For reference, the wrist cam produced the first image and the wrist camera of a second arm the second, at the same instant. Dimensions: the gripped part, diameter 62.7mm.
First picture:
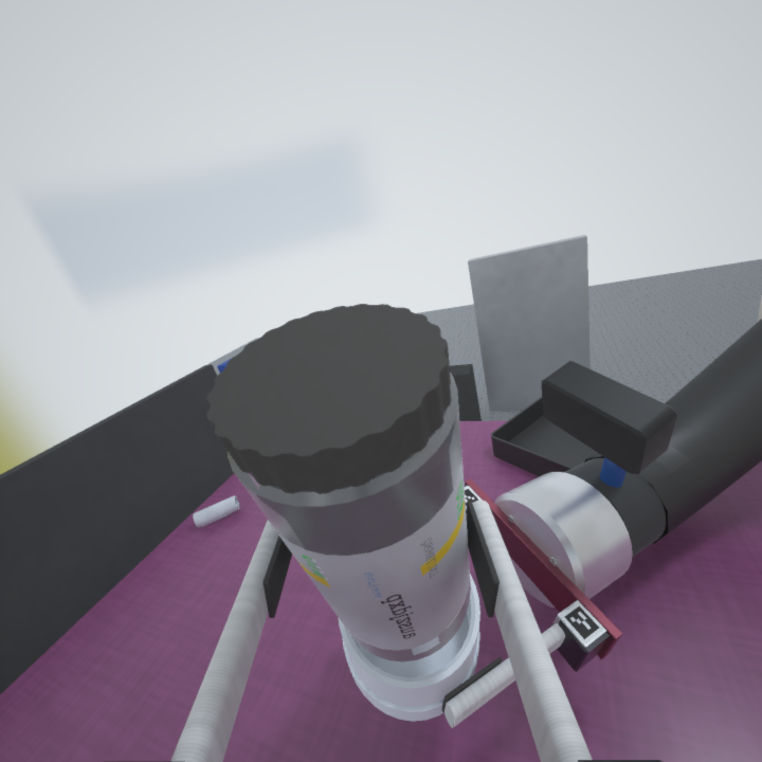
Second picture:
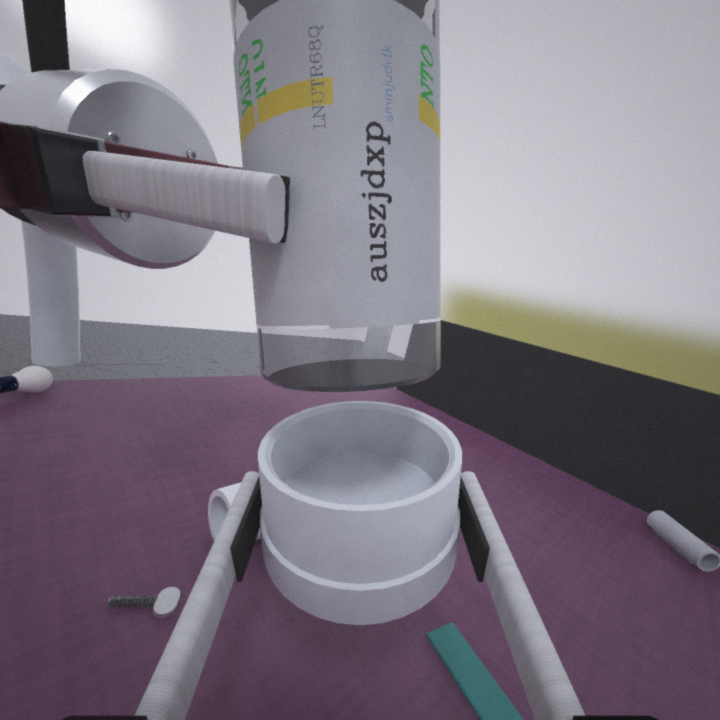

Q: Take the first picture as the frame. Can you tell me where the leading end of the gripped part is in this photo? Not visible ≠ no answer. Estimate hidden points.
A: [402, 580]

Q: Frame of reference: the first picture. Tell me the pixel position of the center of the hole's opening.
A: [407, 598]

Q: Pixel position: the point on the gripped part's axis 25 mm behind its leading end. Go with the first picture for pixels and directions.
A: [394, 555]

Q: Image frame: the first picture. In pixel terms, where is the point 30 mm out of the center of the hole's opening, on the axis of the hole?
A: [404, 566]

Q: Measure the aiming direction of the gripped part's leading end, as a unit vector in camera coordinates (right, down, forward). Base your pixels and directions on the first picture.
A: [0.18, 0.77, 0.61]

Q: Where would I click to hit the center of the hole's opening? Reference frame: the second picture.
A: [360, 440]

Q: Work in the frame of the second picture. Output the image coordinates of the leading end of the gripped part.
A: [351, 371]

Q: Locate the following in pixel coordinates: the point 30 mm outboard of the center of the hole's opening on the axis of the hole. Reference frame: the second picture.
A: [360, 363]

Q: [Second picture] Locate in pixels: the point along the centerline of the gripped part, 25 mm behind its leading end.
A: [348, 301]

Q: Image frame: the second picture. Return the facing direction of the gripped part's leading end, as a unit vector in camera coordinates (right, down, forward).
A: [0.04, 0.99, 0.16]

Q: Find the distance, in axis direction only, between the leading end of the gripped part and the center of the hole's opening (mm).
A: 26 mm

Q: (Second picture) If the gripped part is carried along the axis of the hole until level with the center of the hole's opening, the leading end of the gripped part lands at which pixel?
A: [351, 436]

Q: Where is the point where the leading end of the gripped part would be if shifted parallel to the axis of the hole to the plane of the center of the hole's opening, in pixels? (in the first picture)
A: [405, 607]

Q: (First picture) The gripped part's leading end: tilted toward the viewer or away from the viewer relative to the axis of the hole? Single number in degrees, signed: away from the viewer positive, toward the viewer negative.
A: 5

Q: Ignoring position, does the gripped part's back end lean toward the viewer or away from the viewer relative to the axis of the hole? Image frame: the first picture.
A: Toward

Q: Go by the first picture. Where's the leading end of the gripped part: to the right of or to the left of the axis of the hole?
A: Left

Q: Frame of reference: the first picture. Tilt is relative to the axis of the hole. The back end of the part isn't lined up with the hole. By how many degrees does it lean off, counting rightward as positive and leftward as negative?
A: -6°

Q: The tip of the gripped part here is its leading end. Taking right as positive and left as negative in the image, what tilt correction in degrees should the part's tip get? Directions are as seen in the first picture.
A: -6°

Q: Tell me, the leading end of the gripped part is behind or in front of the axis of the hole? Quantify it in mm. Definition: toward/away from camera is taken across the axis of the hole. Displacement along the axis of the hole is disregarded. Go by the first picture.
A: In front, 4 mm

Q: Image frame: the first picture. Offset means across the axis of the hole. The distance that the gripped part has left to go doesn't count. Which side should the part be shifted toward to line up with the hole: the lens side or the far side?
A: the far side
